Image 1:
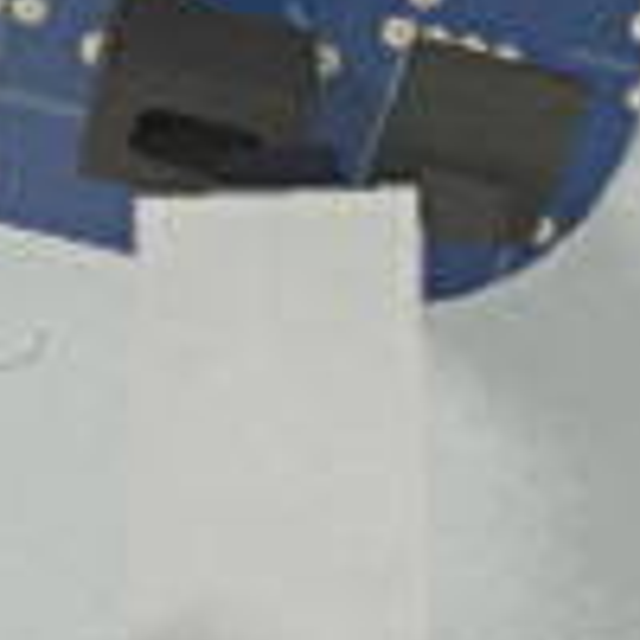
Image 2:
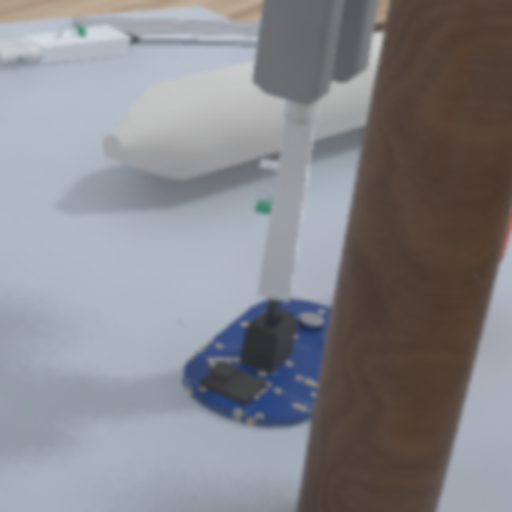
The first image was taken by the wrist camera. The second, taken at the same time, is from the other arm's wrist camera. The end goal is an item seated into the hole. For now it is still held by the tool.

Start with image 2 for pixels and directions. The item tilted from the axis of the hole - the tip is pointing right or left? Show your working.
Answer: Tip at (271, 320)
30 mm back along its center line: (293, 169)
If it were straight, that would be at (298, 170)
The difference has a component of 5.7 px left
At about 5.63 px/mm, that's 5.7 / 5.63 = 1.0 mm
Its tail end leans asin(1.0 / 30) = 2° that way, so its tip points right
Answer: Right
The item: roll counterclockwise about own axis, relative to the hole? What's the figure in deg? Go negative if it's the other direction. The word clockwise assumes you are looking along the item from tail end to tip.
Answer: 18
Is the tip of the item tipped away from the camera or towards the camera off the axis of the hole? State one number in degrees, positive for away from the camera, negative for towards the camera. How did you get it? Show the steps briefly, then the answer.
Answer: If it were straight, the item would be seen about 64° from end-on
It's seen about 64° from end-on
Its tail end leans 64 - 64 = 0°
Answer: 0
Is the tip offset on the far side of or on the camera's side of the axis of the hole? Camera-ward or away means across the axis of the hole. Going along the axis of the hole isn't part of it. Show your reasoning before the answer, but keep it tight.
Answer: Image 2: tip at (271, 320), hole at (272, 320)
Image 1: tip at (280, 167), hole at (196, 145)
Let g be the gap along the axis, d the offset away from image 2's camera, and s the offset to the right in image 2
s ≈ -0.3 mm
In image 2 it looks 0.0 mm out along the axis: 0.9 g + 0.44 d = 0.0
In image 1 it looks 3.8 mm across the axis (right is positive): -0.99 d - 0.13 s = 3.8
Solving: g = 1.9 mm, d = -3.8 mm
Answer: Camera's side
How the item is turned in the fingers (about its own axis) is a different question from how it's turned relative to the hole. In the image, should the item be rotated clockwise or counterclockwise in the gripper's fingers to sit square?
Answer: clockwise
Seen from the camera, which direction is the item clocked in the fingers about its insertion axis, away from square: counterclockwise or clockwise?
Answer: counterclockwise
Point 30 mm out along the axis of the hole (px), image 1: (175, 541)
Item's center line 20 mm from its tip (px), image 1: (279, 431)
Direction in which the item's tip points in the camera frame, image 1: [0.00, -0.64, 0.77]
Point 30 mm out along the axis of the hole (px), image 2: (300, 173)
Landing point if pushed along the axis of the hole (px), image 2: (269, 329)
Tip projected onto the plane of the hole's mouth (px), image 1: (280, 147)
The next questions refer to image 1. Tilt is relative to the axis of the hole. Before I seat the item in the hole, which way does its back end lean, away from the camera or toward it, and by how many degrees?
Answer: Away from the camera, by 2 degrees.
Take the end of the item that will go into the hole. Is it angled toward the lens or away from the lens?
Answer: Toward the lens
